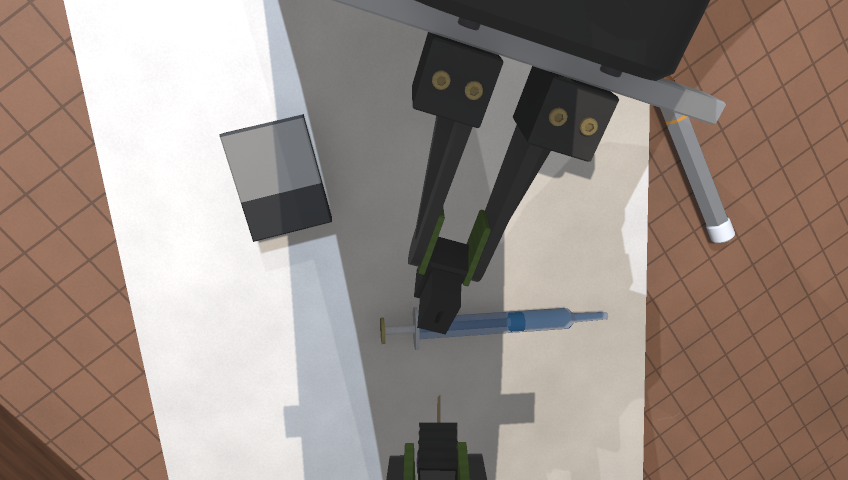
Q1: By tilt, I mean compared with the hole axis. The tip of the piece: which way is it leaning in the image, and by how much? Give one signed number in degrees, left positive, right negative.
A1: 2°

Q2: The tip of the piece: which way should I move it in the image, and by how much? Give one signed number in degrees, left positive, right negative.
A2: -2°

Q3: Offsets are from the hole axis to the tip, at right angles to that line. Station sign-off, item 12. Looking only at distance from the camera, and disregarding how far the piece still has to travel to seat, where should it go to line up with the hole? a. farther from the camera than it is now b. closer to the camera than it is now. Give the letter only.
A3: a

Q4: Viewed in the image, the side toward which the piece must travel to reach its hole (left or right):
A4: Left

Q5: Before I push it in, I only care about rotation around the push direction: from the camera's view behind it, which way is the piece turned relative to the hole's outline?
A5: Counterclockwise

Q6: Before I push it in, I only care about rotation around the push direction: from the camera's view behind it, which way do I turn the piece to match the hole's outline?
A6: Clockwise

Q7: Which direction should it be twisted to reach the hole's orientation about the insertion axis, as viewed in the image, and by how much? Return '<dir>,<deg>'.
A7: clockwise,19

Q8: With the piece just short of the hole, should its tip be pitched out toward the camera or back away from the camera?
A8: Out toward the camera

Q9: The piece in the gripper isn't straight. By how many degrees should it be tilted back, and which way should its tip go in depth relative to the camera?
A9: 13°, tip toward the camera

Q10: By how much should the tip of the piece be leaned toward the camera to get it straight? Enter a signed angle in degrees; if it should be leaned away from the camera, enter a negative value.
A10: 13°
